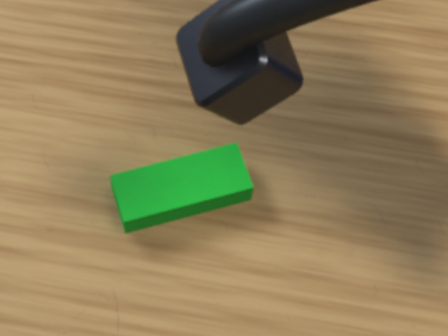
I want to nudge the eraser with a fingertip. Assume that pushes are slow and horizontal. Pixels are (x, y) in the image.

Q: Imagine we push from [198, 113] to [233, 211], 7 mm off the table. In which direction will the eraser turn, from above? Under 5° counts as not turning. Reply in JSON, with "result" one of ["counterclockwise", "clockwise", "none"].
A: {"result": "clockwise"}

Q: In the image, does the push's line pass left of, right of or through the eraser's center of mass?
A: Right of it
